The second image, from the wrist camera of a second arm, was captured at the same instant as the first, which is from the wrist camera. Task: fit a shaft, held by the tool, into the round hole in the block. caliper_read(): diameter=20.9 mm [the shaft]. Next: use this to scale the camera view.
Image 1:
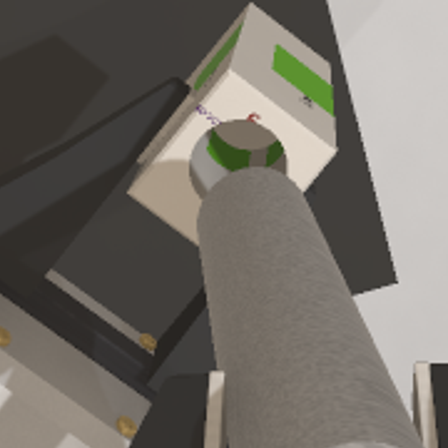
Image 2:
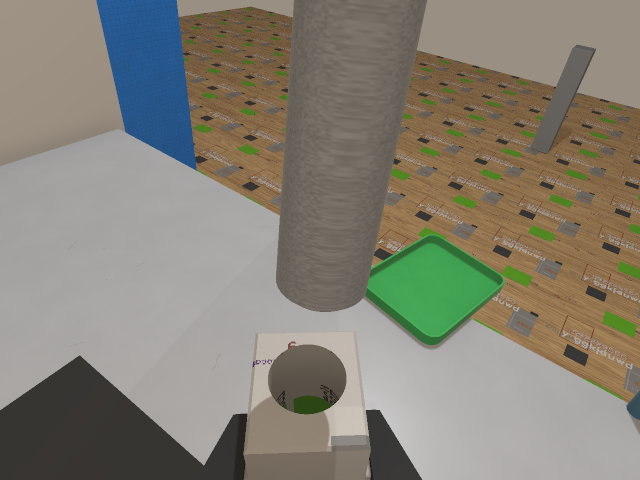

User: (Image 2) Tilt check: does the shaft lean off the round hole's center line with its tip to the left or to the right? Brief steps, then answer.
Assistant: Tip at (320, 287)
50 mm back along its center line: (352, 55)
If it were straight, that would be at (325, 63)
The difference has a component of 29.0 px to the right
At about 6.12 px/mm, that's 29.0 / 6.12 = 4.7 mm
Its rear end leans asin(4.7 / 50) = 5° that way, so its tip points to the left
Final answer: Left
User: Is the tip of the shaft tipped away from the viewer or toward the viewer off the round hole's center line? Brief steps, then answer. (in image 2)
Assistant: If it were straight, the shaft would be seen about 44° from end-on
It's seen about 52° from end-on
Its rear end leans 52 - 44 = 8° away from the viewer, so its tip points toward the viewer
Final answer: Toward
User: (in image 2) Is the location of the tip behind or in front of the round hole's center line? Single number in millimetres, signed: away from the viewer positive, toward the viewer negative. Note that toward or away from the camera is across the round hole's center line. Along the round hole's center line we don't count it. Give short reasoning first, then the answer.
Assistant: Image 2: tip at (320, 287), round hole at (307, 376)
Image 1: tip at (252, 218), round hole at (238, 167)
Let g be the gap along the axis, d the offset away from image 2's camera, and s the offset to the right in image 2
s ≈ 3.3 mm
In image 2 it looks 19.6 mm out along the axis: 0.54 g + 0.84 d - 0.02 s = 19.6
In image 1 it looks 8.7 mm out along the axis: 0.32 g - 0.83 d + 0.45 s = 8.7
Solving: g = 31.2 mm, d = 3.3 mm
Final answer: 3.3
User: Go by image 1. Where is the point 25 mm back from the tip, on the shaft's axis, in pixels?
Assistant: (267, 268)
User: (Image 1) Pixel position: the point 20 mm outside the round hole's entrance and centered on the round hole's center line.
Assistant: (231, 200)
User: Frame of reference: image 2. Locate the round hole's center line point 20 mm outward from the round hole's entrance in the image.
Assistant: (306, 329)
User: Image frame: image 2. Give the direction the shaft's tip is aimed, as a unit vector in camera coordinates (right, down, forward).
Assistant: [-0.11, 0.85, 0.52]
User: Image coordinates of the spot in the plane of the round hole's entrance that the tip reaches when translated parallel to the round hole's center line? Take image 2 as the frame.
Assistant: (319, 365)
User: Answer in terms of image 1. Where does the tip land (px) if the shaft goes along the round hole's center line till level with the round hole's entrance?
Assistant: (260, 164)
